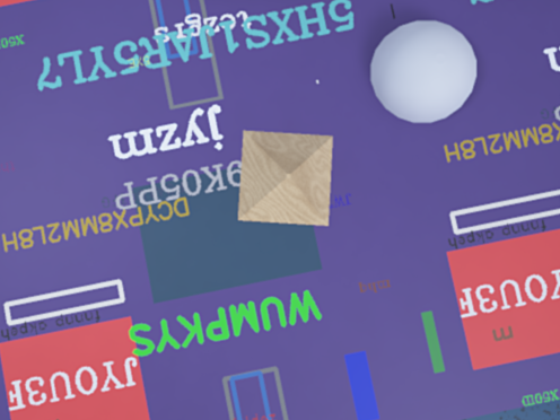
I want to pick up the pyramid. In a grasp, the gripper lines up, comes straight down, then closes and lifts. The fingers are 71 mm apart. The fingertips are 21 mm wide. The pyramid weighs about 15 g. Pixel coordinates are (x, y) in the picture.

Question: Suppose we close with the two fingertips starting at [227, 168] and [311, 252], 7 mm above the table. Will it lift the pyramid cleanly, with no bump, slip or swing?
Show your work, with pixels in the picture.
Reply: Way in: clear.
The fingers overlap it by 10 mm from their tips.
They meet a corner or a slope.
That's too steep for friction to hold.
Answer: No
